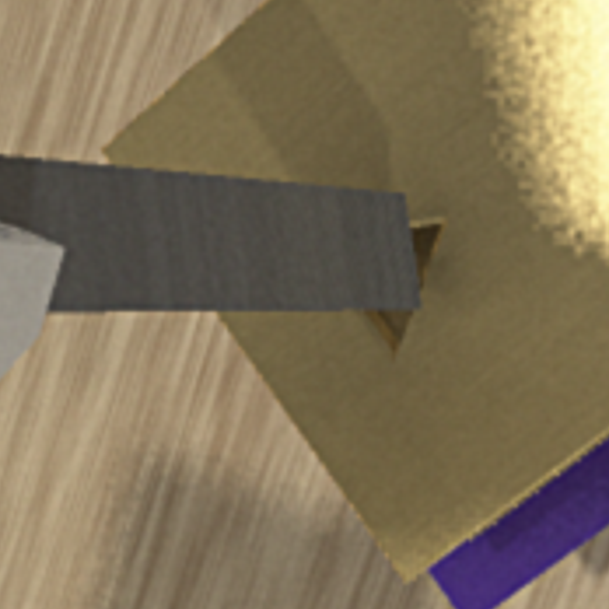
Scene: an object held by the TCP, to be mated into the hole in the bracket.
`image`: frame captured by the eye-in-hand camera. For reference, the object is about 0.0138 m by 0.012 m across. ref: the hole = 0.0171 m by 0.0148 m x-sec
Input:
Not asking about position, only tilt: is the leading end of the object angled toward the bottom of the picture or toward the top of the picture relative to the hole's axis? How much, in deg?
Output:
Down, 6°
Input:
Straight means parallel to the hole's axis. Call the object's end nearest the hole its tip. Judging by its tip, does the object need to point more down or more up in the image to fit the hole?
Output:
up
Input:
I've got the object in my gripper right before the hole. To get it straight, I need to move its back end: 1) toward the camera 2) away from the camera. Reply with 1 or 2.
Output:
1
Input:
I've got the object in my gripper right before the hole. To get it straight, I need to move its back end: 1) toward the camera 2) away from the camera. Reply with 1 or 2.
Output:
1
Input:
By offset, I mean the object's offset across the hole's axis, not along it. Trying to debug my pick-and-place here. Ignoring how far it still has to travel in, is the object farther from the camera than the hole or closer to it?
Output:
Closer
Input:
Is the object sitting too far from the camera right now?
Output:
No
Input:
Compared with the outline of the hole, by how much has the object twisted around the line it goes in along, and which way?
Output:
Anticlockwise, 34°.
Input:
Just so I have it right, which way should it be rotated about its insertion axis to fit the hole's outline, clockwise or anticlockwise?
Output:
Clockwise
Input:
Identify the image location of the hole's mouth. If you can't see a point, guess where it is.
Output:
(380, 272)
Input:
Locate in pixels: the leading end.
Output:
(386, 258)
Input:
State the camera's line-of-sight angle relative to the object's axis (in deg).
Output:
37°
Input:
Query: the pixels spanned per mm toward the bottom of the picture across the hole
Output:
8.3
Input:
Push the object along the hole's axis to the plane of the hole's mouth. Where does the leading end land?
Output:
(403, 255)
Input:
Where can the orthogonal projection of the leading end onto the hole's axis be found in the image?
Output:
(363, 275)
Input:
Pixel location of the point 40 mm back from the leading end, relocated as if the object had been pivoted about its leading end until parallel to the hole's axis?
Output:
(230, 279)
